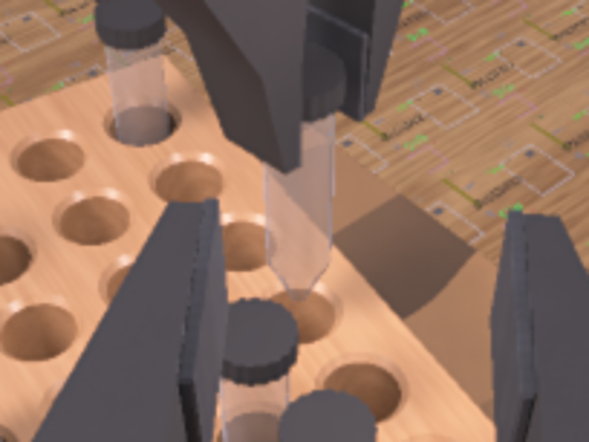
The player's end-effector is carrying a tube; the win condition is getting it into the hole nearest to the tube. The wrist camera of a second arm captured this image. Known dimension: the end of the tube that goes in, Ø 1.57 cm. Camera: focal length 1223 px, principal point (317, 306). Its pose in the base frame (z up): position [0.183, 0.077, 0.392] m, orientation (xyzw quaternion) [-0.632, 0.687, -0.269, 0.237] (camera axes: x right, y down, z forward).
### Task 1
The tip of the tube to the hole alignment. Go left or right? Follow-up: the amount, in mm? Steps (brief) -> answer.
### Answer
Tip at (298, 295), hole at (298, 310)
Gap along the axis ≈ 7.7 mm
Pushed straight in, it lands at (298, 315)
Its miss has a component of 0.7 px right
Scale that way ≈ 3.89 px/mm
Offset = 0.7 / 3.89 = 0.2 mm
=> Left, 0.2 mm
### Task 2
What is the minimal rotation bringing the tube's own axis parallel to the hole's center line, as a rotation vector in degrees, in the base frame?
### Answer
[0, 0, 0]
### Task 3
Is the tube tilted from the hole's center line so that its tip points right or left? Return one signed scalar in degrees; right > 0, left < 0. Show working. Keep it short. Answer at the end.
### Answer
Tip at (298, 295)
30 mm back along its center line: (298, 209)
If it were straight, that would be at (299, 208)
The difference has a component of 0.6 px left
At about 4.28 px/mm, that's 0.6 / 4.28 = 0.1 mm
Its back end leans asin(0.1 / 30) = 0° that way
=> 0
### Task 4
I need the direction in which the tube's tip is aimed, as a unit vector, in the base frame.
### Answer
[0.00, -0.01, -1.00]
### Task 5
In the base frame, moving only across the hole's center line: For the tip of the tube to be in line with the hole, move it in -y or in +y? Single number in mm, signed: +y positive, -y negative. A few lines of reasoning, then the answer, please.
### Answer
Move right ≈ -0.2 mm, along [-0.08, -1.00, 0.00]
Move away from the camera ≈ 1.6 mm, along [1.00, -0.08, 0.00]
y: -0.2 × -1.0 + 1.6 × -0.08 = 0.1 mm
=> +0.1
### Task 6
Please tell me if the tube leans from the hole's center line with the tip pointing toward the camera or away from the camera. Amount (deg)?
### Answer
0°
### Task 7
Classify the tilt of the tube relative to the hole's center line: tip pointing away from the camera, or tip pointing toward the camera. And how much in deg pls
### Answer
0°
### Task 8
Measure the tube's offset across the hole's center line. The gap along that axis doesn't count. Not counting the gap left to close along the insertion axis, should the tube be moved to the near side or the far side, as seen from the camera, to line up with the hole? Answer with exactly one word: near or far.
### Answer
far
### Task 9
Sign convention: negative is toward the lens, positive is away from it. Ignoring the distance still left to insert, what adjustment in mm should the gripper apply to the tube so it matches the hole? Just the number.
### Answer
1.6
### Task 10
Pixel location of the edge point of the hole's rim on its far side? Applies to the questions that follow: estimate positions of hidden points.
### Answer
(298, 283)
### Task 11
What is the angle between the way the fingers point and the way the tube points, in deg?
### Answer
0°
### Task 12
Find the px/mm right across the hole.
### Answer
3.9
